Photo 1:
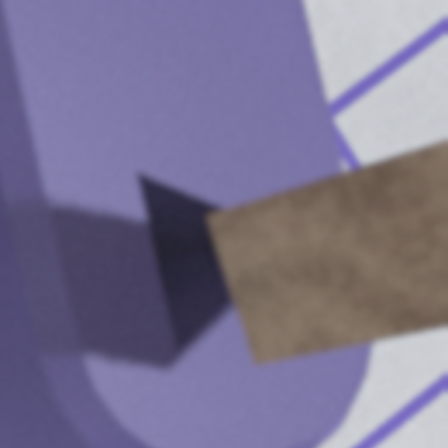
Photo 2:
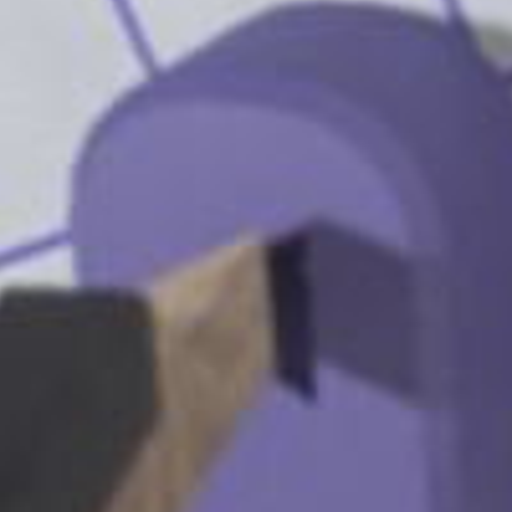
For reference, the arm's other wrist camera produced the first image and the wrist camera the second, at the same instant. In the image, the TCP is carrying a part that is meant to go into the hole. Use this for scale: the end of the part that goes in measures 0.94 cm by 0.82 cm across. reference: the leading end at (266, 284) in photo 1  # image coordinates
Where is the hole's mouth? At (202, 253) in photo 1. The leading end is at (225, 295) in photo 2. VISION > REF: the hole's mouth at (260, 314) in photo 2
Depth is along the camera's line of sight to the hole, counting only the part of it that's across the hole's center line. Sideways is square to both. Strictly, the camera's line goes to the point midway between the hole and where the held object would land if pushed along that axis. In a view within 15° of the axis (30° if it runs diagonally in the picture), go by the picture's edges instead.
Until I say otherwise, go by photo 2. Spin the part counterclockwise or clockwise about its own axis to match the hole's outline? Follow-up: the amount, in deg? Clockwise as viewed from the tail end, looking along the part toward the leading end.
2 degrees counterclockwise
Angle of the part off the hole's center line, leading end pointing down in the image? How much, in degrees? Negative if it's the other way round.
-9
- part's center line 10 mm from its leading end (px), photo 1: (415, 246)
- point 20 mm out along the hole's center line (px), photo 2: (105, 450)
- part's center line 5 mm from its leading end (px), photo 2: (195, 337)
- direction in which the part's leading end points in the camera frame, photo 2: [0.19, -0.51, 0.84]
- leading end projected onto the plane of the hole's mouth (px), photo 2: (247, 276)
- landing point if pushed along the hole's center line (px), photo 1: (219, 289)
